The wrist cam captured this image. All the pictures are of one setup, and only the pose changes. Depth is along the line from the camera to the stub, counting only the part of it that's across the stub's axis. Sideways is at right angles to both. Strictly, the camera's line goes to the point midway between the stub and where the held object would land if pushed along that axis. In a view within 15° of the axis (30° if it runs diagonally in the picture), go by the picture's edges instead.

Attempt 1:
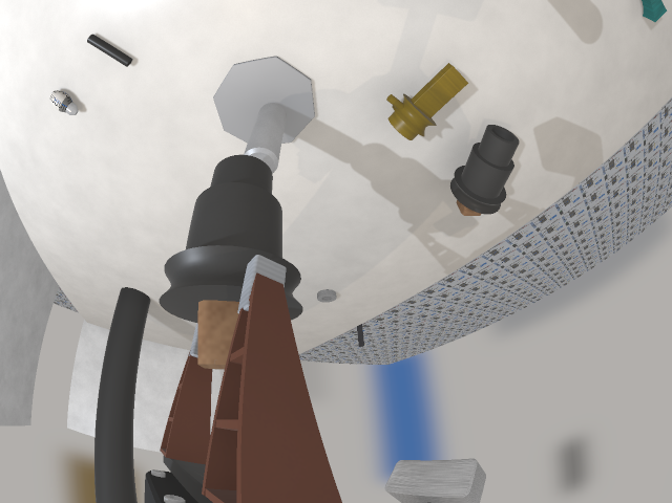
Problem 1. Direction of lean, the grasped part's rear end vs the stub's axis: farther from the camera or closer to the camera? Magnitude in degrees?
5.2° farther

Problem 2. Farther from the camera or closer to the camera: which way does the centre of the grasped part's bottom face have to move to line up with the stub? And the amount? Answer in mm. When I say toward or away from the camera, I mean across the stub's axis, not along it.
4.6 mm farther
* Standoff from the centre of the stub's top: 18.6 mm

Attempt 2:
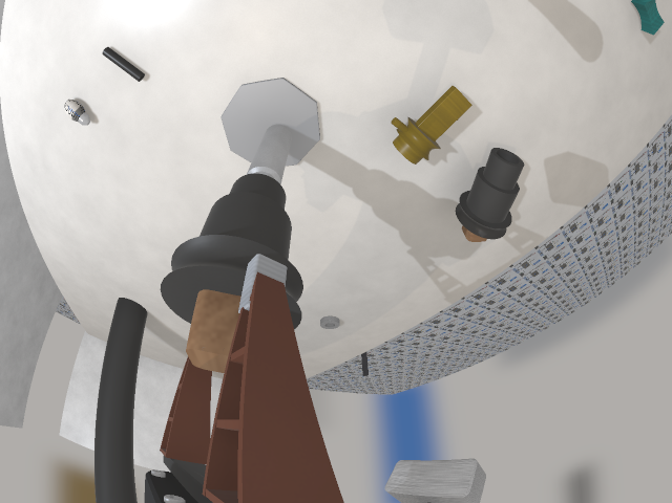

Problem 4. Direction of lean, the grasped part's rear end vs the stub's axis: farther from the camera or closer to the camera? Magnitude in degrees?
0.0°

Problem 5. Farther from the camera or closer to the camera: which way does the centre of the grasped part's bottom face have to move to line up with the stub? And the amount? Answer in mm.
0.0 mm
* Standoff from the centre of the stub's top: 11.8 mm

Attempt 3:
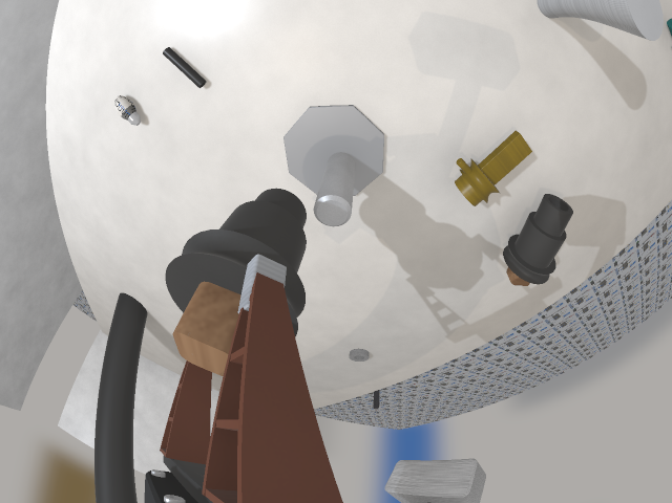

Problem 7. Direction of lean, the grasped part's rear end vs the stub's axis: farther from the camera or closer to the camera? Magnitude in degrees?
2.2° closer
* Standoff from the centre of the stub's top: 3.6 mm

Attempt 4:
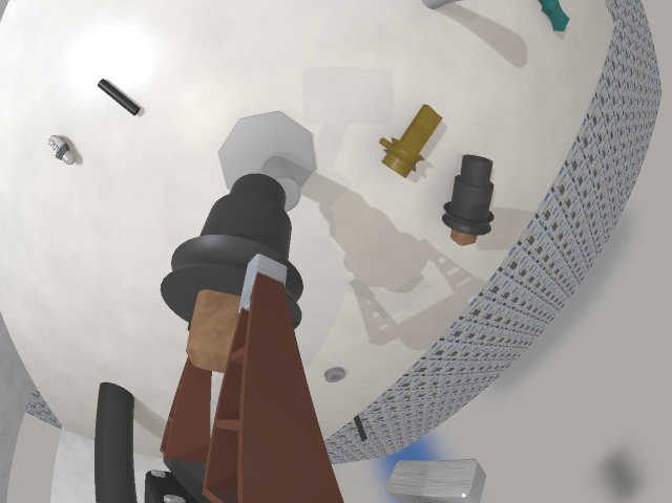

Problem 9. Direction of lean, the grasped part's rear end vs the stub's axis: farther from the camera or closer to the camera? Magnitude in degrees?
16.4° farther

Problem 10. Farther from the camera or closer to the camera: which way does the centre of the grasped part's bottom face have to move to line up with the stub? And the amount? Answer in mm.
4.4 mm farther
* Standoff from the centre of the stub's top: 6.3 mm

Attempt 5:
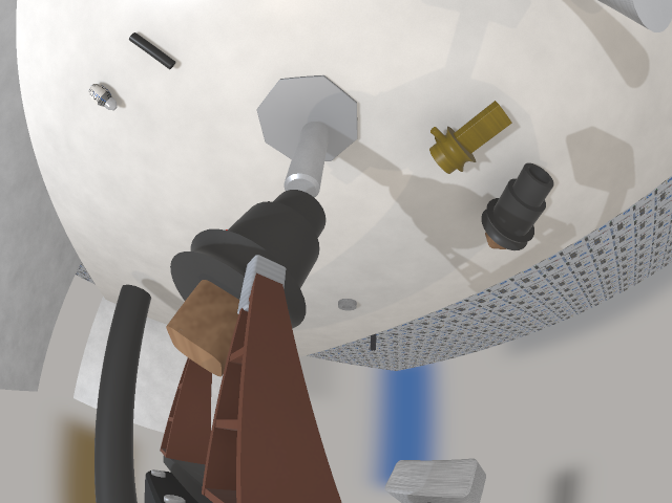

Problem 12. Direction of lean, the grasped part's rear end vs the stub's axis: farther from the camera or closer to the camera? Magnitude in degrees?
11.3° closer

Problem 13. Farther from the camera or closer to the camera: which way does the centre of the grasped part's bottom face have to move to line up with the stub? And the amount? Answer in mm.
1.1 mm closer
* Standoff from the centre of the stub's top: 17.7 mm

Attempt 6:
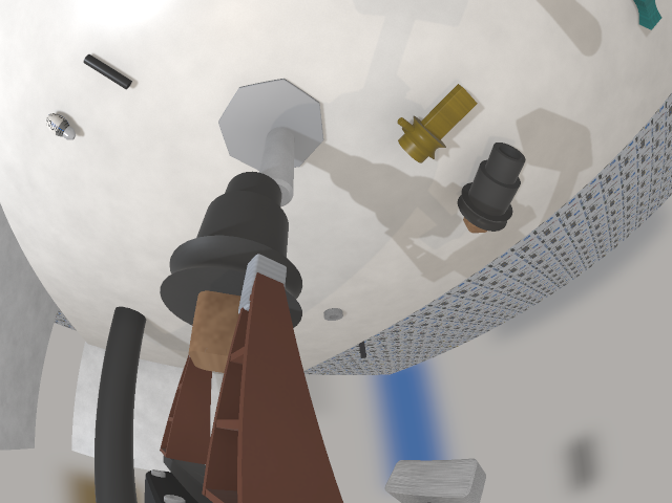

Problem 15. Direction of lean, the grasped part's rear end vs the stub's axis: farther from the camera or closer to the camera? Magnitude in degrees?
1.6° closer

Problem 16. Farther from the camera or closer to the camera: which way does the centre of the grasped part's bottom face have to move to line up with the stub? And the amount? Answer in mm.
1.4 mm farther
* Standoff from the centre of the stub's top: 2.5 mm

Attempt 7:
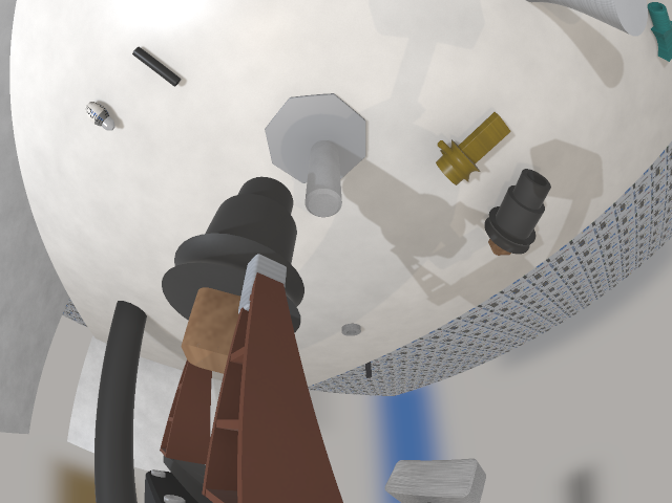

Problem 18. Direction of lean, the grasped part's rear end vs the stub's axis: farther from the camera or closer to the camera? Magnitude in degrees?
1.4° closer

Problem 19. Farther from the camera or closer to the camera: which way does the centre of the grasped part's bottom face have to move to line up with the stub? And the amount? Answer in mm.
2.4 mm farther
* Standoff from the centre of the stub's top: 5.1 mm

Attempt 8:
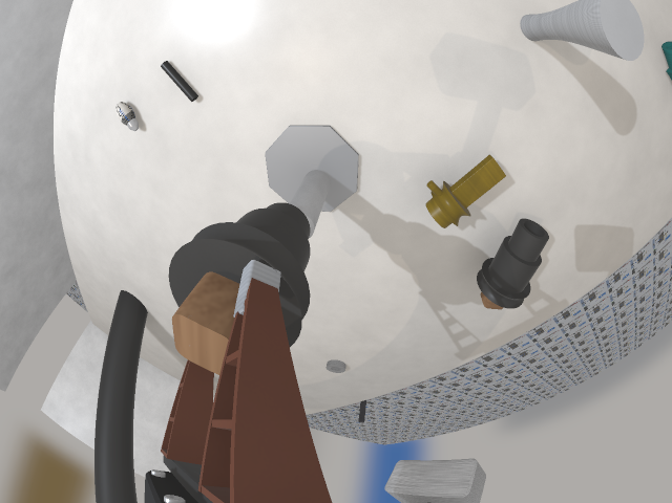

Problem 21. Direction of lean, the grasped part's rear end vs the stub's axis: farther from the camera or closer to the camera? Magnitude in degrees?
9.1° closer

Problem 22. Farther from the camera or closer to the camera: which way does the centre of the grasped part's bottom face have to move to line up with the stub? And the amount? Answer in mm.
2.3 mm farther
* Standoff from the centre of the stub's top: 6.5 mm
